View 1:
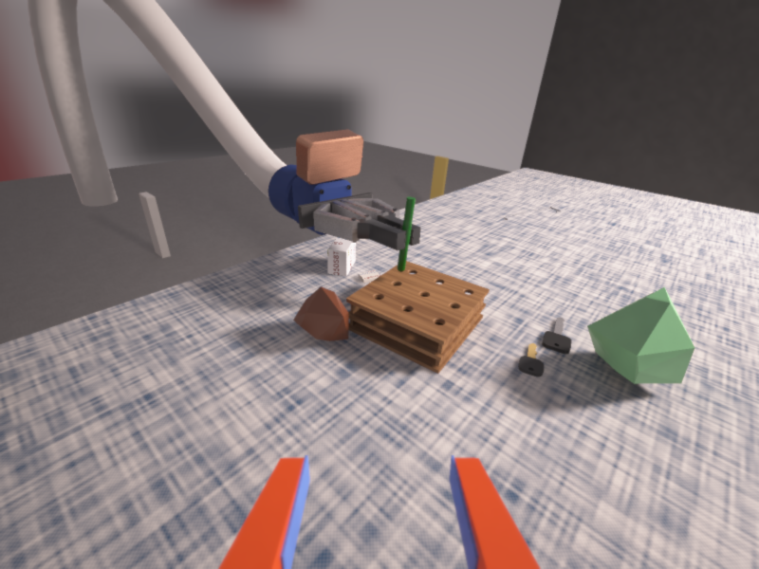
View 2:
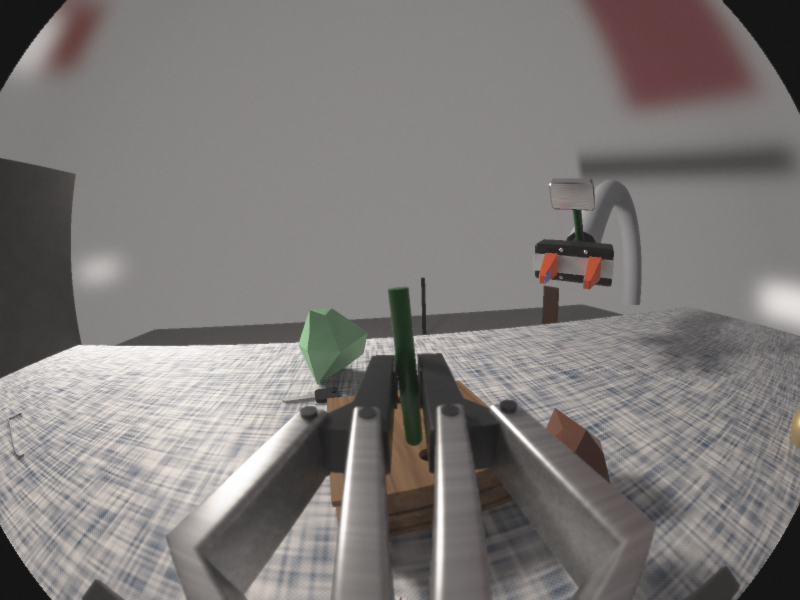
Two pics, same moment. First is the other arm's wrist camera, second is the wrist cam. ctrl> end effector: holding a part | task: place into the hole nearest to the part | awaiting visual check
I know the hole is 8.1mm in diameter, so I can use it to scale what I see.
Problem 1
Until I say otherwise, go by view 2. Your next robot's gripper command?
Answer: Tilt the part's tail end 4° right, pivoting on its bottom. Move the part 7 mm right and 3 mm to the far side. Then slide it straight in.

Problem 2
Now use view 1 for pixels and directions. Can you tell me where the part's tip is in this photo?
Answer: [400, 271]

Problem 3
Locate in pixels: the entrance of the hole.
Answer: [396, 283]

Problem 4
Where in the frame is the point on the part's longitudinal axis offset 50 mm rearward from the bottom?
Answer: [408, 218]

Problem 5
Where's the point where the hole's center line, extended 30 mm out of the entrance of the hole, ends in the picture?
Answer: [399, 253]

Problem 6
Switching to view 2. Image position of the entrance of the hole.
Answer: [428, 454]

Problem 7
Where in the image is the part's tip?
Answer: [414, 444]

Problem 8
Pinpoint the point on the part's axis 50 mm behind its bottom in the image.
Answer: [403, 335]

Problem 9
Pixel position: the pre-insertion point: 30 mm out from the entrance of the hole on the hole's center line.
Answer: [429, 399]

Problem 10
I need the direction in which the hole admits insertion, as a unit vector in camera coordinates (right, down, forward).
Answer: [0.04, 0.98, 0.17]

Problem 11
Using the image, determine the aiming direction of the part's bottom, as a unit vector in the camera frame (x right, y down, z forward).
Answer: [0.11, 0.98, 0.17]

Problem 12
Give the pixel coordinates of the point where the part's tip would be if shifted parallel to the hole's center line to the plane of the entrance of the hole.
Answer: [414, 459]

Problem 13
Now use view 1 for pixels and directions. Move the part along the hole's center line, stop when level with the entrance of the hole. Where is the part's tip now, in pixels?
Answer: [399, 280]

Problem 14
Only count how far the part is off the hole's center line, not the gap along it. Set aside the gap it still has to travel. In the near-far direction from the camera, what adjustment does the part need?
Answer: Move it nearer the camera.

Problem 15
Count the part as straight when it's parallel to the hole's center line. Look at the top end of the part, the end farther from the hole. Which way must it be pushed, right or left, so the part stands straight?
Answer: Left

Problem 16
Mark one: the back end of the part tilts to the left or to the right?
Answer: right
